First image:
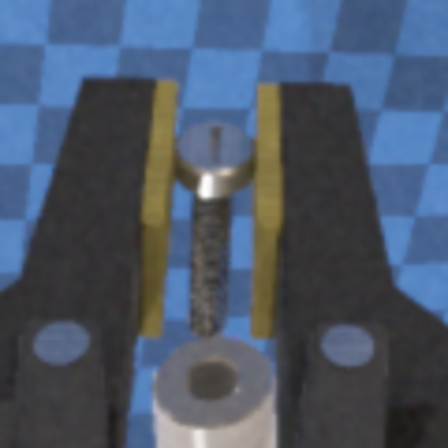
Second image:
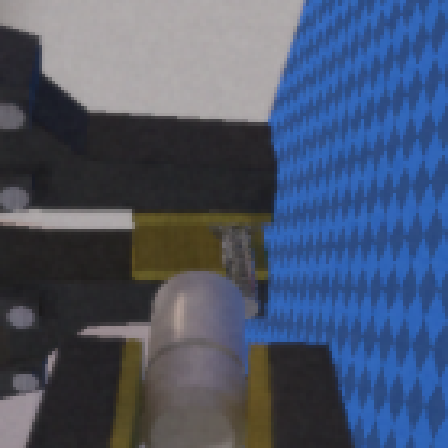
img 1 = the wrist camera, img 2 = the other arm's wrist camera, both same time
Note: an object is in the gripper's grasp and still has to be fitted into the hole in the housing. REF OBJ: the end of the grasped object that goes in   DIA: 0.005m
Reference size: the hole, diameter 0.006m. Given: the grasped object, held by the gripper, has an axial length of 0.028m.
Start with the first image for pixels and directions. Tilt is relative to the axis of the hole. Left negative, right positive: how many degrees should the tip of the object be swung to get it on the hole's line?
4.7°
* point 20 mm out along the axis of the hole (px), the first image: (203,241)
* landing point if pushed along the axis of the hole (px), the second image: (244,314)
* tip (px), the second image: (244,308)
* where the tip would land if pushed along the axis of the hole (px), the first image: (207,335)
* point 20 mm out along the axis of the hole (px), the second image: (202,242)
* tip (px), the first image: (207,324)

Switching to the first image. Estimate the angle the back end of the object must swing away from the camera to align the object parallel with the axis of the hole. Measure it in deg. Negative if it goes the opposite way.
4.4

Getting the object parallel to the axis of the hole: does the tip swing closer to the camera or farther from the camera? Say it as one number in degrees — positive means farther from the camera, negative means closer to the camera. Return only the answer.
-4.4
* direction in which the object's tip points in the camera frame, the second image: [0.09, 0.51, -0.85]
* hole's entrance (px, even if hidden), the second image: (199,308)
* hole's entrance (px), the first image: (212,378)

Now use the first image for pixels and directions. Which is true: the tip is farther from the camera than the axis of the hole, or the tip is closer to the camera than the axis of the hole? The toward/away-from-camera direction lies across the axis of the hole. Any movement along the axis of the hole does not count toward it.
farther

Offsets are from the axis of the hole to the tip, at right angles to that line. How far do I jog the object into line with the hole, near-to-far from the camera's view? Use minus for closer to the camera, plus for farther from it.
-7.2 mm
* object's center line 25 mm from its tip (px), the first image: (214,163)
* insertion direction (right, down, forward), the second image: [0.03, 0.44, -0.90]

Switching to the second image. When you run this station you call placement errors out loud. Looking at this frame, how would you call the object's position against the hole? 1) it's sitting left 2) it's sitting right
2

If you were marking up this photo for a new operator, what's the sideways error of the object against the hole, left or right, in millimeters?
Right, 7.1 mm
